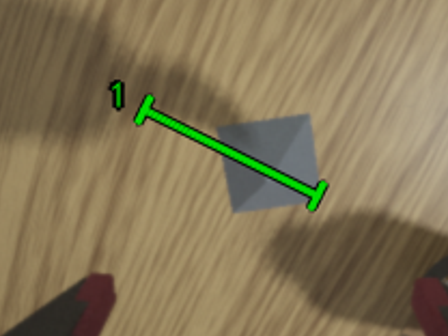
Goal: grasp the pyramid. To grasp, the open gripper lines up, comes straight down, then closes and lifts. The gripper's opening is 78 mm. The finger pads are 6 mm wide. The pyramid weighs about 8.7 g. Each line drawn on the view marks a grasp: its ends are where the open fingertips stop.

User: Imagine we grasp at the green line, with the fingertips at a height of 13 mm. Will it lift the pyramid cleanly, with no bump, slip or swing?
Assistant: No.
